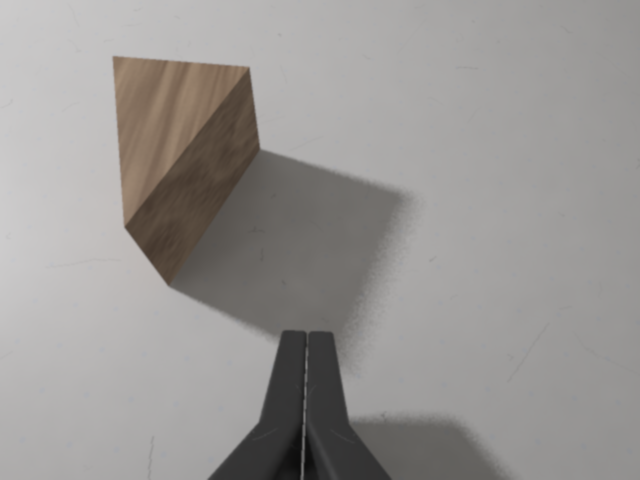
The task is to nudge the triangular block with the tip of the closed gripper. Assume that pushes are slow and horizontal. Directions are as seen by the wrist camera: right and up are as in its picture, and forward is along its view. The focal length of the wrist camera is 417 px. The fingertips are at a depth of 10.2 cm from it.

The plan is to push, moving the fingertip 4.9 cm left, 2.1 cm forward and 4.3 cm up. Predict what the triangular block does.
It slides, and turns clockwise by about 40° (seen from above).

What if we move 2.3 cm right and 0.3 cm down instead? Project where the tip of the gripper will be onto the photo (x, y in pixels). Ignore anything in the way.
(402, 375)
